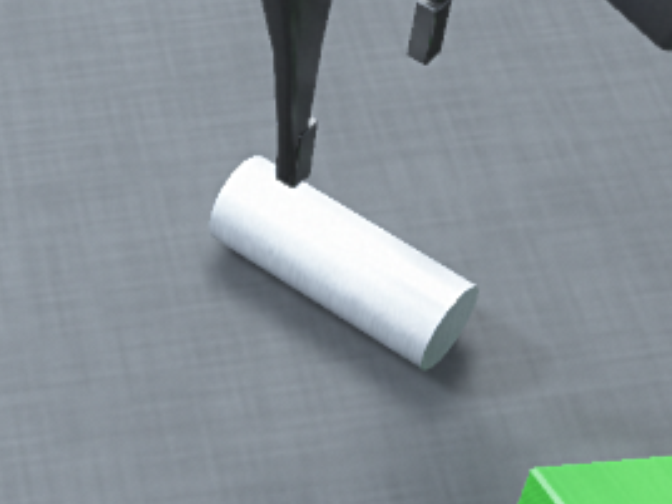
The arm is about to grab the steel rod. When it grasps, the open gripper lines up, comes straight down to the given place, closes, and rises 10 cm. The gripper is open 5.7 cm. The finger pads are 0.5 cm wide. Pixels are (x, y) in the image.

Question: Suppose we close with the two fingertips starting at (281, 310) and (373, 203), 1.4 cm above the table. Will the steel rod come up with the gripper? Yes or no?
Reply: Yes
